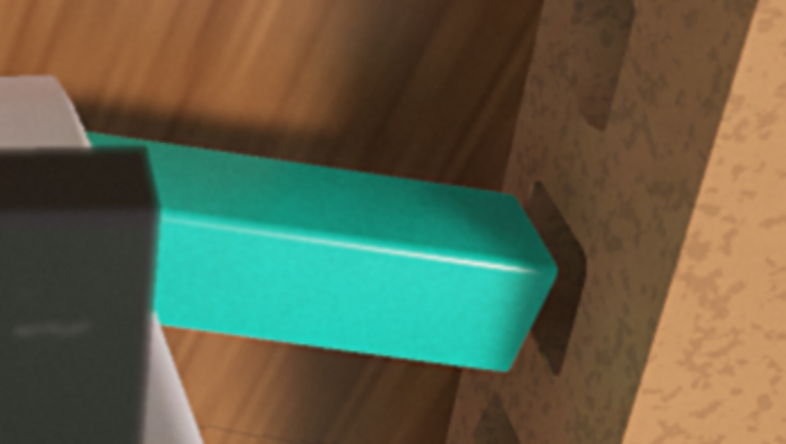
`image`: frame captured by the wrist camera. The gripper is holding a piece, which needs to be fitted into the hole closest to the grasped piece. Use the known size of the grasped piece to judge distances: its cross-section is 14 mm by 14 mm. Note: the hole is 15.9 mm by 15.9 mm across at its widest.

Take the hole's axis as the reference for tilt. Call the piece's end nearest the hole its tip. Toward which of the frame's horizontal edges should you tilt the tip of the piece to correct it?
Toward the top edge
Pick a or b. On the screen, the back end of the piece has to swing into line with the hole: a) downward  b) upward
a
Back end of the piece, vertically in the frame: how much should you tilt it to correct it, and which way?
9°, down
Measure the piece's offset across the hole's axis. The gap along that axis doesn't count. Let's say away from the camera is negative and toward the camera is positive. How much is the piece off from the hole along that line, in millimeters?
+3.2 mm
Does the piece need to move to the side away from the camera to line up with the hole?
Yes
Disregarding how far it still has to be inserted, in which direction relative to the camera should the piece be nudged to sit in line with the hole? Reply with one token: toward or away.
away
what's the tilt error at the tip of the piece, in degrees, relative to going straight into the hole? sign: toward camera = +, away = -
-7°
